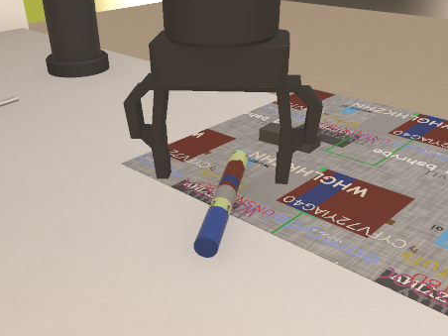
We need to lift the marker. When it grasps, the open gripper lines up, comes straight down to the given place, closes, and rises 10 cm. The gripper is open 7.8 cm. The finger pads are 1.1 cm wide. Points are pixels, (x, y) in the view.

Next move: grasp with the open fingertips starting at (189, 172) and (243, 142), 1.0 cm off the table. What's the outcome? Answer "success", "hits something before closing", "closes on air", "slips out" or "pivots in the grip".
closes on air
